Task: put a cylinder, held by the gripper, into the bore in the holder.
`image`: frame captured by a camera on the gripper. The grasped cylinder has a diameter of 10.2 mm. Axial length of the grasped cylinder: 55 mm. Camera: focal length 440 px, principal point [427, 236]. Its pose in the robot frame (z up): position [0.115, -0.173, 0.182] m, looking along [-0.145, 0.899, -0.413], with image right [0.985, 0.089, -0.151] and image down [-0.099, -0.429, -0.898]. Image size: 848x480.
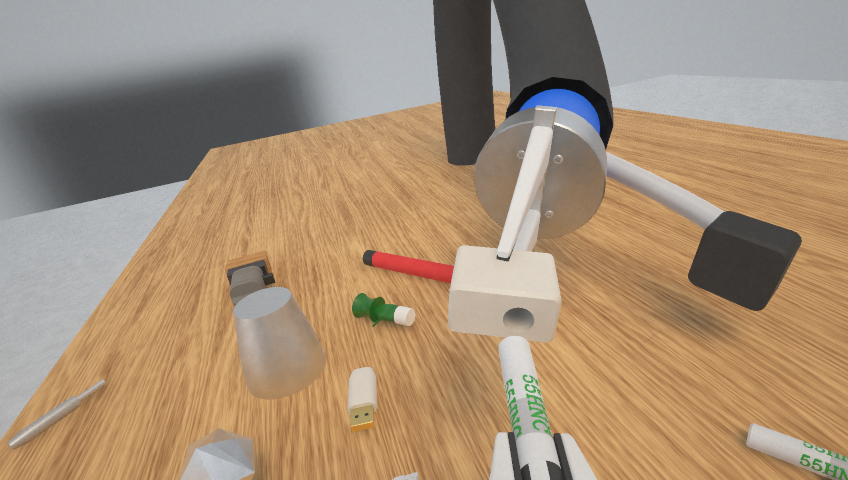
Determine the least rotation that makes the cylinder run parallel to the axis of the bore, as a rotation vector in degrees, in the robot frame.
[-1, 0, -7]
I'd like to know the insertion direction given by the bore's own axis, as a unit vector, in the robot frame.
[0.07, 1.00, 0.04]
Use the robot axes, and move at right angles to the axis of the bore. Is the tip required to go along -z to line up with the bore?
No
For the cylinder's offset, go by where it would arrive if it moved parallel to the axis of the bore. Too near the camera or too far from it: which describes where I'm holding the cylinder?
Too far from it.
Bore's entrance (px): [518, 320]
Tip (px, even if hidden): [513, 346]
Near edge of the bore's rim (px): [518, 307]
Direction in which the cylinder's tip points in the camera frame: [0.03, -0.47, 0.88]
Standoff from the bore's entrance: 12.5 mm
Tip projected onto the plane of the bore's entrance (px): [513, 321]
